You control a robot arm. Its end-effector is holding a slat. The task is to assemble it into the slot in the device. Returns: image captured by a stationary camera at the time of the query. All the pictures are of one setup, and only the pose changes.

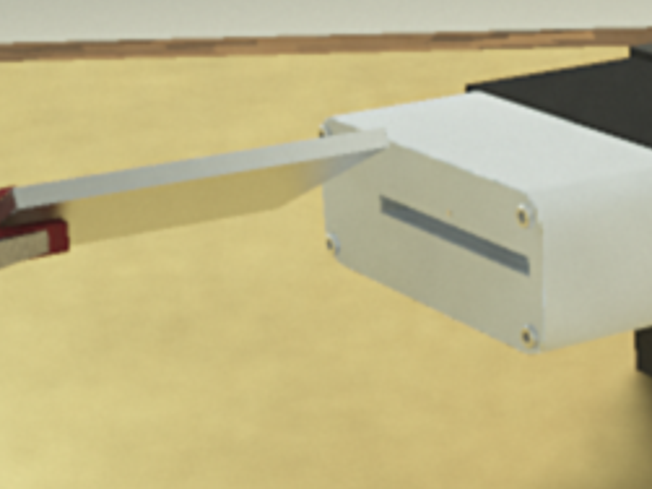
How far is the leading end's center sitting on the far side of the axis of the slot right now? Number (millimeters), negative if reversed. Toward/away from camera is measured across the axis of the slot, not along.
2.6
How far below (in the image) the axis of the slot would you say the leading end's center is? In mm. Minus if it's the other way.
-20.5
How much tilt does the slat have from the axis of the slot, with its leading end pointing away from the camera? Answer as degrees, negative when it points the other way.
-2
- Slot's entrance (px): [451, 234]
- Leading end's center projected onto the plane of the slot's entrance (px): [428, 151]

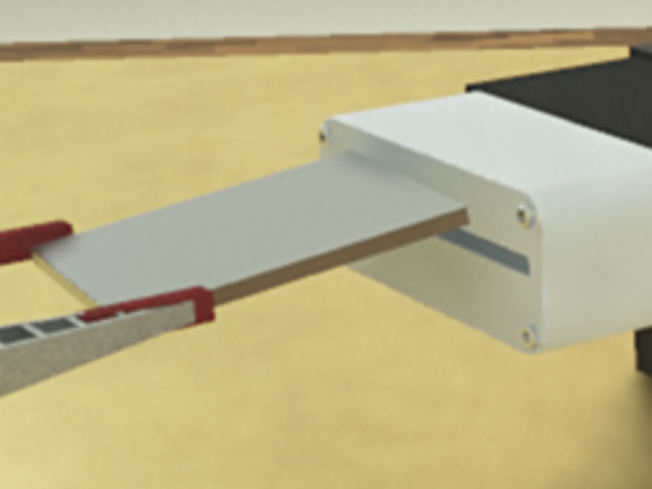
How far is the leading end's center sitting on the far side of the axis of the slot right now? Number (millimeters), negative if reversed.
8.4
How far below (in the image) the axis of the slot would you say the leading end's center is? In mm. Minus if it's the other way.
-13.7
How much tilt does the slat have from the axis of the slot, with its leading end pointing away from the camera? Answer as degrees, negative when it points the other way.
-8
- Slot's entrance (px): [451, 234]
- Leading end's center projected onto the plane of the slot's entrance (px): [423, 182]
